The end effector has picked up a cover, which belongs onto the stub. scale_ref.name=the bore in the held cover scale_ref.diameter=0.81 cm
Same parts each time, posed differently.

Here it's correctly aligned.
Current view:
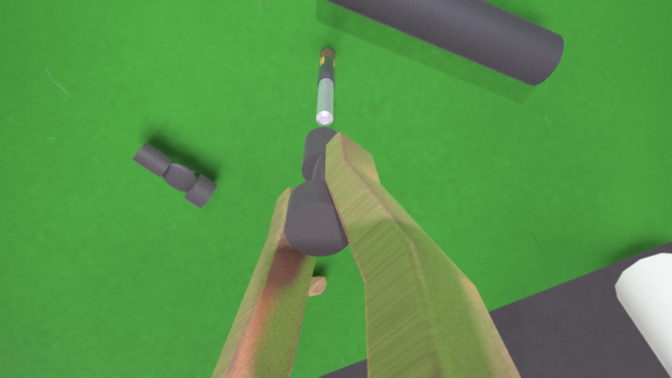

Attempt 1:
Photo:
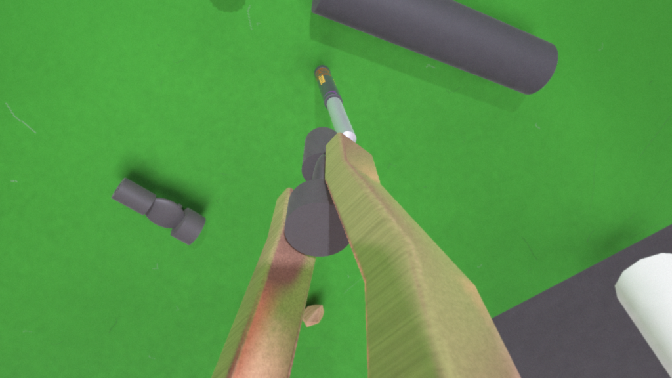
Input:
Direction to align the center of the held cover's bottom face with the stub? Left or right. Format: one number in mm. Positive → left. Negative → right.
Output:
-9.8
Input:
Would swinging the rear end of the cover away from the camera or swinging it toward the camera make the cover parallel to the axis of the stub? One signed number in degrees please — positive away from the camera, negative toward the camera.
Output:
0.0
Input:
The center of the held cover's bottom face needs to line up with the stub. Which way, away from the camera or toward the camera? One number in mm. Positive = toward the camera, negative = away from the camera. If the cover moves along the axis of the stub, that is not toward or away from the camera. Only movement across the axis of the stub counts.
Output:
-4.6
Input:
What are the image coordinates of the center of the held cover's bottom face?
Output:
(323, 143)
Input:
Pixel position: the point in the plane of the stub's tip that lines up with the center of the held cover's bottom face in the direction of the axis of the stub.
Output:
(322, 139)

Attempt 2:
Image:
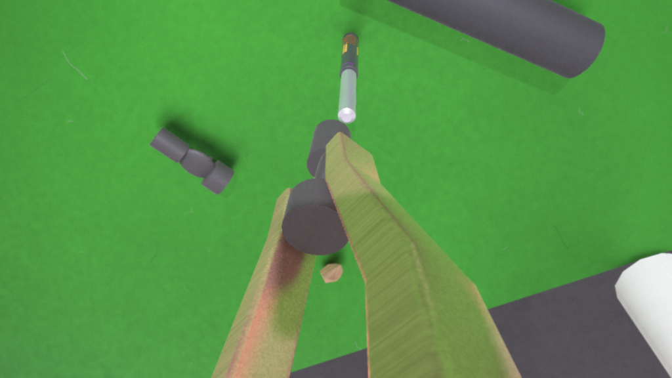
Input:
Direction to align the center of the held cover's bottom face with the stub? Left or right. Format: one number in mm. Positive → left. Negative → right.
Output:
-5.3
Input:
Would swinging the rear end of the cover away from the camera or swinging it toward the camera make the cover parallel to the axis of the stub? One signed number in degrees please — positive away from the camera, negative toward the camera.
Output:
-0.6
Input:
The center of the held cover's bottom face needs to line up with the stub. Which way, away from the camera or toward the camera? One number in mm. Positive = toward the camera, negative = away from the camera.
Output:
+0.8
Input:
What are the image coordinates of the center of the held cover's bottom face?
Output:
(332, 135)
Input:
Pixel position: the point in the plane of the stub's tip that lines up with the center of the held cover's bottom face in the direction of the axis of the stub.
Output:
(333, 118)

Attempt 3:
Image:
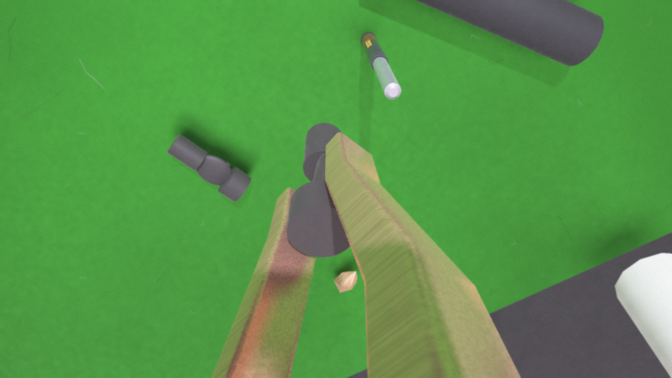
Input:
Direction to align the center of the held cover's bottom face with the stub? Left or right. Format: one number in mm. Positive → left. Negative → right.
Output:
-32.5
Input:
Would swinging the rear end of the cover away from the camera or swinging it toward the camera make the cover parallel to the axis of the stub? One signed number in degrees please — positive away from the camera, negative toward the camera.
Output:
-4.1
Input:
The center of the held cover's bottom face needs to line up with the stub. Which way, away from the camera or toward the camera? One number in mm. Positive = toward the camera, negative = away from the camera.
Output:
+0.9
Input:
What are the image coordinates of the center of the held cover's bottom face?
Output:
(324, 138)
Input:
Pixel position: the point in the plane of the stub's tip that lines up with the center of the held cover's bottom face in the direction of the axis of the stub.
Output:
(322, 114)

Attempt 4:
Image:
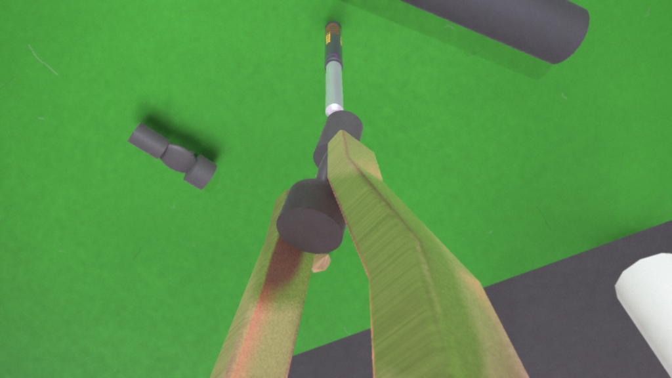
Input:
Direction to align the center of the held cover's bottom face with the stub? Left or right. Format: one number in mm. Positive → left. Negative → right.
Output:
+3.8
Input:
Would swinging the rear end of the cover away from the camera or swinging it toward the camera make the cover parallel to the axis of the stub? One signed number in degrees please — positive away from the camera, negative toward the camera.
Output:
-3.6
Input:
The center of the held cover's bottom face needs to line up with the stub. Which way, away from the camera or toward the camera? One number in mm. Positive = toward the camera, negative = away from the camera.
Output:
-0.9
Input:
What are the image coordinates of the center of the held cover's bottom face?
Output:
(344, 125)
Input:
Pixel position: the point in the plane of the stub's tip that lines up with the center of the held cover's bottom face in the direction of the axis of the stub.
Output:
(343, 111)

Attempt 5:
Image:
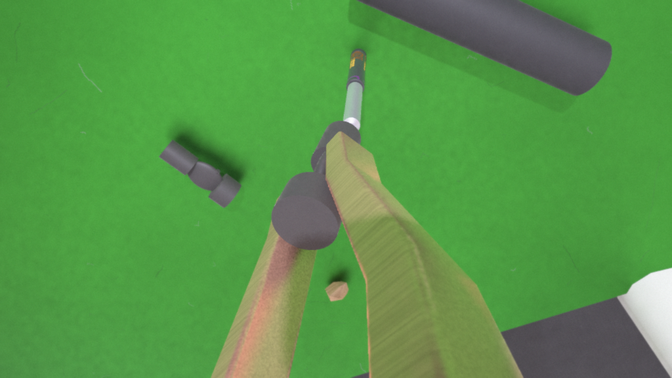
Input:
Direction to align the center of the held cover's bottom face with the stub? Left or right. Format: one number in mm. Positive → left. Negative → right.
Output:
-2.9
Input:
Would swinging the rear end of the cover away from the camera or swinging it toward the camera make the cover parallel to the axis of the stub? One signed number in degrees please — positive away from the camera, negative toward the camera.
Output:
-1.4
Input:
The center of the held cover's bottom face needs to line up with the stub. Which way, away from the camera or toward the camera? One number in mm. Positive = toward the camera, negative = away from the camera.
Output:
-1.7
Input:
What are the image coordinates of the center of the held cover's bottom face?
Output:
(342, 137)
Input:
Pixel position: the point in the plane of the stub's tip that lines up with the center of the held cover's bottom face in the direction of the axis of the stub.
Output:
(344, 122)

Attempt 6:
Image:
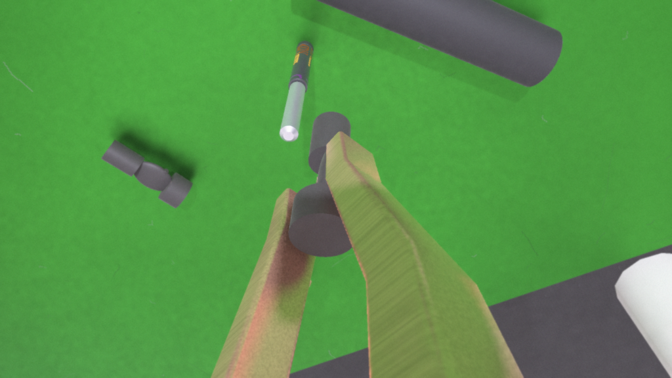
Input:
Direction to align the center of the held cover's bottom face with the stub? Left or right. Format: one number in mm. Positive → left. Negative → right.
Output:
+16.5
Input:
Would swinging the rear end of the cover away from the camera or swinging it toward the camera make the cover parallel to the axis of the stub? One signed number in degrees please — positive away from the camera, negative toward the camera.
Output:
-6.6
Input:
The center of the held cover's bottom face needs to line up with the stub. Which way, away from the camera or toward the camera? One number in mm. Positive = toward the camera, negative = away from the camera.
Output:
-7.3
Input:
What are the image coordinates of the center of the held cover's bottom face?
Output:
(331, 126)
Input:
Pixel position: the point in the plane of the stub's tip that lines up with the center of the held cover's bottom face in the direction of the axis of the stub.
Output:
(331, 125)

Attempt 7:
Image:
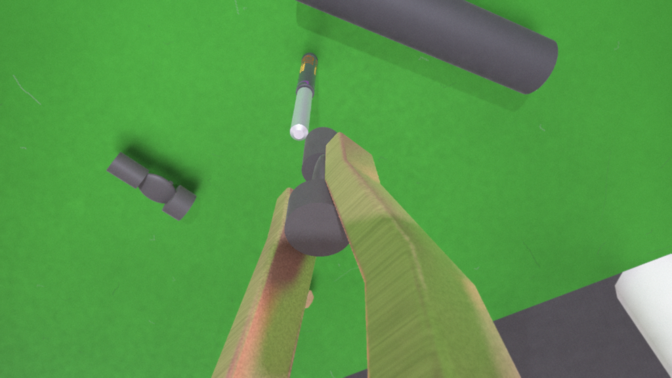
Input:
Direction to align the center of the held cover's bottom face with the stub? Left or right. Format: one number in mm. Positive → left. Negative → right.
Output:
+10.2
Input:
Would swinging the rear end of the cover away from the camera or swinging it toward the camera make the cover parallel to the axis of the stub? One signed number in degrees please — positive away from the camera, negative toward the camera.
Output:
0.0
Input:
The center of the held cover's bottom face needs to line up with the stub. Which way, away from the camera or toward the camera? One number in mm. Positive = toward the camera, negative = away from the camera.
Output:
+0.1
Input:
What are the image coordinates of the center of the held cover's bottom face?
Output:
(323, 143)
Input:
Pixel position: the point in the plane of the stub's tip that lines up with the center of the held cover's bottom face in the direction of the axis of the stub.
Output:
(323, 137)
